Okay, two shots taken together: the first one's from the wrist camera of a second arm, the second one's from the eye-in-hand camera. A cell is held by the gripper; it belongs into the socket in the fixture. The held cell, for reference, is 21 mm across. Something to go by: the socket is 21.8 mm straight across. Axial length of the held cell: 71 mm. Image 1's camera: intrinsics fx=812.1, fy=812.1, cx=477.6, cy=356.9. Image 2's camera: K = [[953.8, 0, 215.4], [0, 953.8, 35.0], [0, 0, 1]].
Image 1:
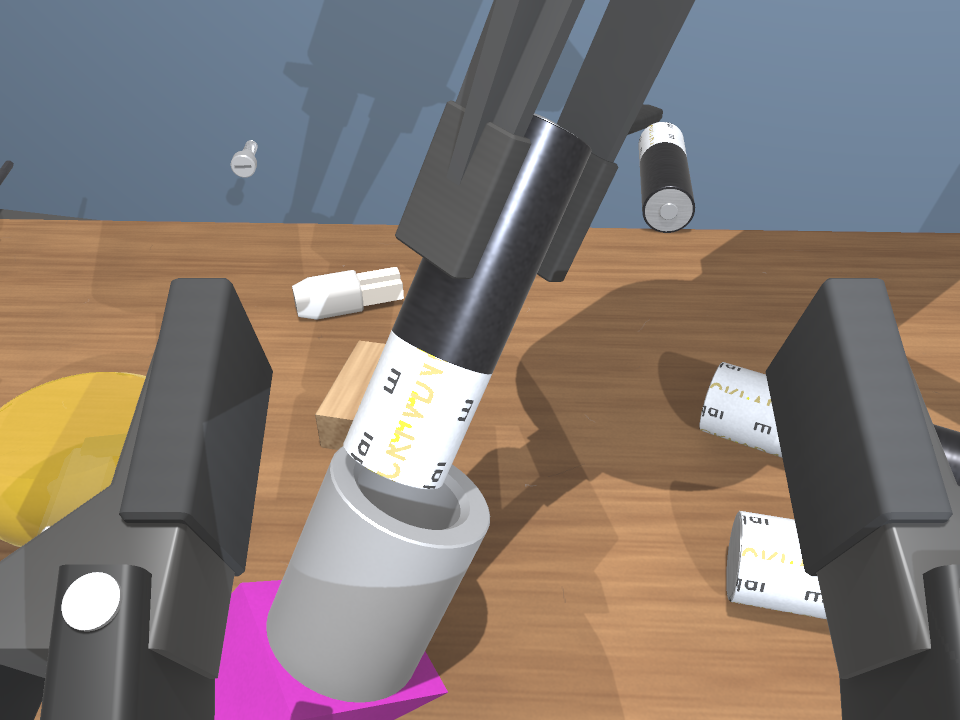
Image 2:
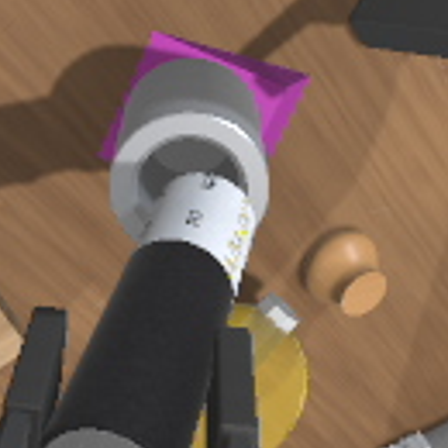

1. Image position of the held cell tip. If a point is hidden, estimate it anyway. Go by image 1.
(392, 464)
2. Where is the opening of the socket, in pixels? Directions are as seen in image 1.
(412, 488)
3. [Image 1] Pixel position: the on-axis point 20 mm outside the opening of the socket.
(451, 405)
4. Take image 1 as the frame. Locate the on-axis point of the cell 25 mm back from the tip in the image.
(443, 348)
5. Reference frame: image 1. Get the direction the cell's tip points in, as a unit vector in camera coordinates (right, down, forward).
[-0.40, 0.91, 0.13]
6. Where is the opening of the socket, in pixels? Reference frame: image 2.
(188, 189)
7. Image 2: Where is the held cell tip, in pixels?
(205, 216)
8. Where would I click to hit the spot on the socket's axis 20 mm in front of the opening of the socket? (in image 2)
(187, 233)
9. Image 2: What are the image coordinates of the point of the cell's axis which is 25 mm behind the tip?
(177, 289)
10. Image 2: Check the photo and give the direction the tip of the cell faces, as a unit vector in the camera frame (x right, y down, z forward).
[0.20, -0.36, 0.91]
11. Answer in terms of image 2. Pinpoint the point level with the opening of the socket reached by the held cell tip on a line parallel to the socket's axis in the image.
(205, 209)
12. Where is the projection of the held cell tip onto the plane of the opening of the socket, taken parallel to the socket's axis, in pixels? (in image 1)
(386, 479)
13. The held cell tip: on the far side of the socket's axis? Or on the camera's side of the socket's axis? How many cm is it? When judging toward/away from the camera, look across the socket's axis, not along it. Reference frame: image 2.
0.43 cm to the far side
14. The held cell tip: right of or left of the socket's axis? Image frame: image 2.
Right
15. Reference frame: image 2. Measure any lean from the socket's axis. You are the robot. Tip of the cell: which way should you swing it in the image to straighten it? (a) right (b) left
b
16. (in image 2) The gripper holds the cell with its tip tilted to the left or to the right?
The tip is tilted to the right.
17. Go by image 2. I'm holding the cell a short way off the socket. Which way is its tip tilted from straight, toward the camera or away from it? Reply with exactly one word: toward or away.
toward
